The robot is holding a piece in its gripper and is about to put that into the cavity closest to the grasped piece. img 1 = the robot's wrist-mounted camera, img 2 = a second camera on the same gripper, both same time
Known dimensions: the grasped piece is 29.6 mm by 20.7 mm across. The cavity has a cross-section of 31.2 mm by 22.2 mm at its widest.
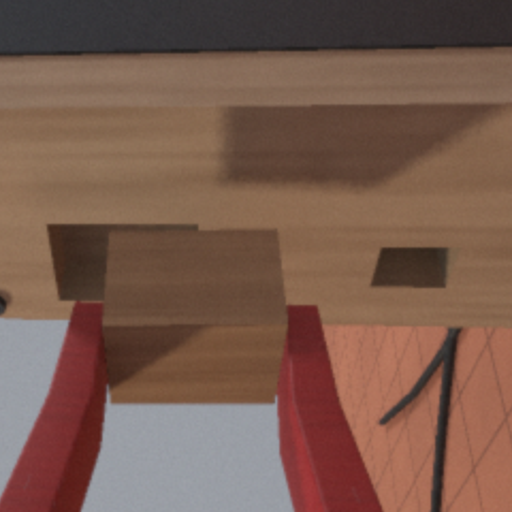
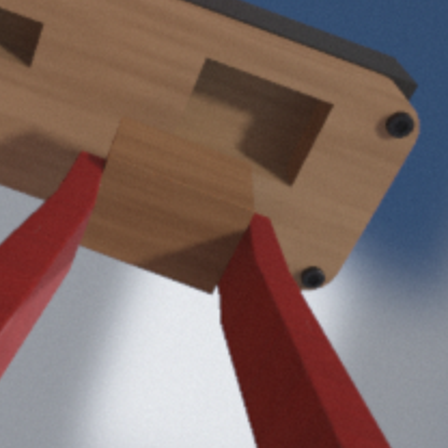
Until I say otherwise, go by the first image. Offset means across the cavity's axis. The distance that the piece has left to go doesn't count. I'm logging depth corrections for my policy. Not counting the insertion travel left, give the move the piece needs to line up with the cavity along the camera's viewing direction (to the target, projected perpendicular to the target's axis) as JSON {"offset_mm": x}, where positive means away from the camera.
{"offset_mm": 14}

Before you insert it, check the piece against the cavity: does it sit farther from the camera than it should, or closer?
Closer

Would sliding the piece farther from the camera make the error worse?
No

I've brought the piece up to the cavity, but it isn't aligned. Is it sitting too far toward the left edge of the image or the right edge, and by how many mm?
The right edge, 14 mm

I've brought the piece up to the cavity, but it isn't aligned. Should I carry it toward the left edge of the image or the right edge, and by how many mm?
The left edge, 14 mm

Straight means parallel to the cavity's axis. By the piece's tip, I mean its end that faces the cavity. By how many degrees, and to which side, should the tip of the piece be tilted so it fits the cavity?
2° to the right

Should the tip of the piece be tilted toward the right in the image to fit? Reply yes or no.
yes

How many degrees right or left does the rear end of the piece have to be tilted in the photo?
2° left.
